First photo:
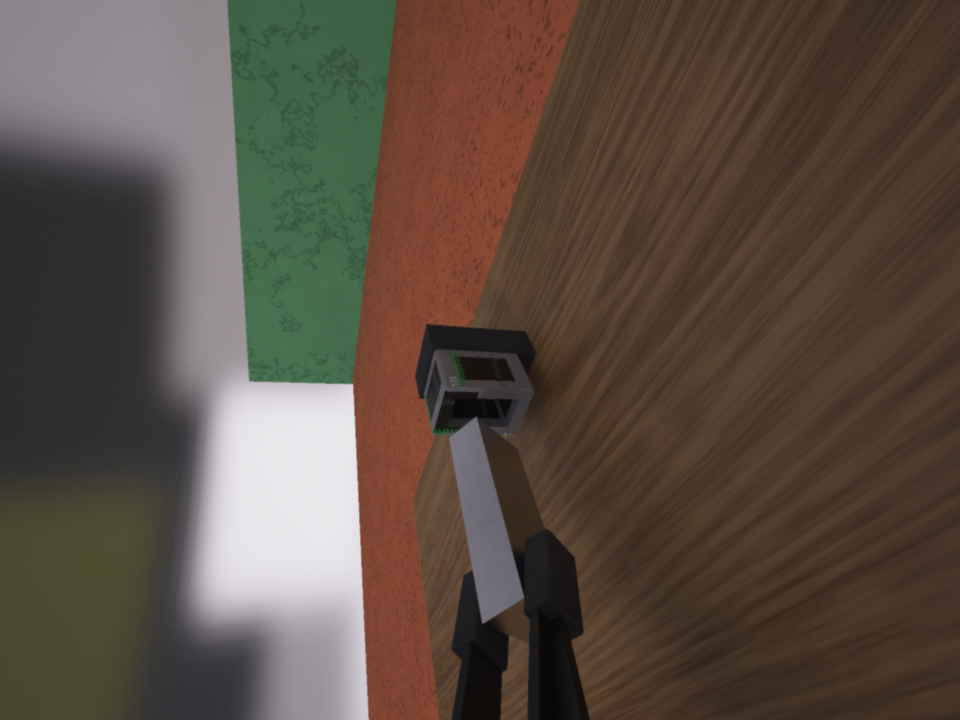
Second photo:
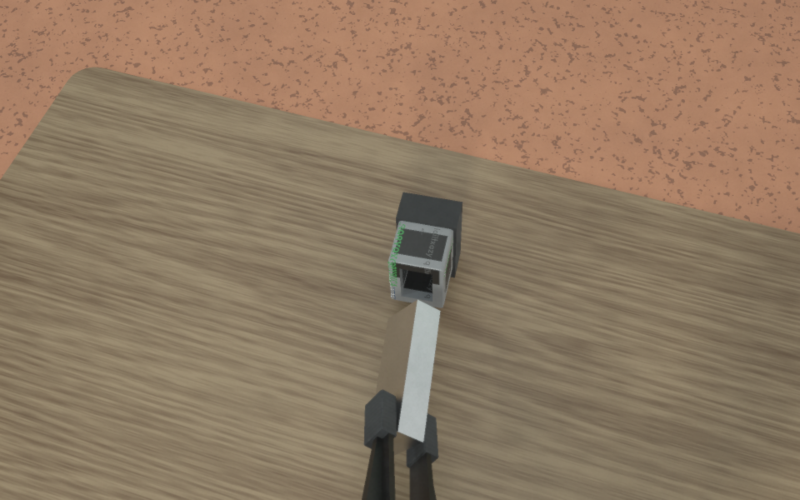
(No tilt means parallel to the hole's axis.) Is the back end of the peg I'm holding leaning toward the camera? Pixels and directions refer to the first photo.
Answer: Yes.
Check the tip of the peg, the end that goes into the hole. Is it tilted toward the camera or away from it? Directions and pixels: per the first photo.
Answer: Away from it
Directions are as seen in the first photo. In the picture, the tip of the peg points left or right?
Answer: right
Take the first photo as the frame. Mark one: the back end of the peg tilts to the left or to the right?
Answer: left
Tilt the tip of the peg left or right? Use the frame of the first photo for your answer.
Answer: Left
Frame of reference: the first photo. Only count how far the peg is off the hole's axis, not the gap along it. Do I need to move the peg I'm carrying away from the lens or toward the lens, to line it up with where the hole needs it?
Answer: I need to move it away from the lens.
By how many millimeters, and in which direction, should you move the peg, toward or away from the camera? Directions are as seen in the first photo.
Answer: 5.3 mm away from the camera
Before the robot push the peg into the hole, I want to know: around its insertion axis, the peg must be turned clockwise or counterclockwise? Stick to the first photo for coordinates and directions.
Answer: Counterclockwise
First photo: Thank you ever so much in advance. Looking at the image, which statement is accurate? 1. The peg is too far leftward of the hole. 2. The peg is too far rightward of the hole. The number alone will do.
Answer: 1
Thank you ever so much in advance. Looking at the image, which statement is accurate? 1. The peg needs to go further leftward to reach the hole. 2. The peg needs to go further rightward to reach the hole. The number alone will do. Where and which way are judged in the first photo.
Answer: 2
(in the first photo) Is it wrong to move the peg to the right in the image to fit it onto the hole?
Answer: No
